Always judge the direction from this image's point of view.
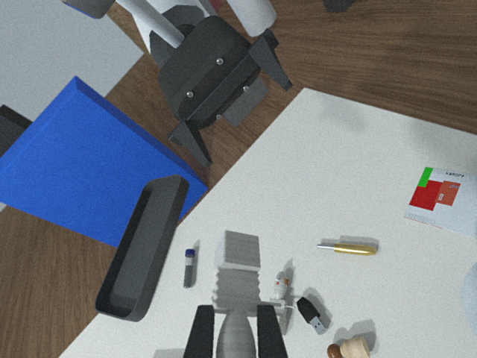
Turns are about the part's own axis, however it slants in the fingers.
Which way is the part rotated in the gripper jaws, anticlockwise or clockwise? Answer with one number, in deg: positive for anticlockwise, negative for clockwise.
-18
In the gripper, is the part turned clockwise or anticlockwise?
clockwise
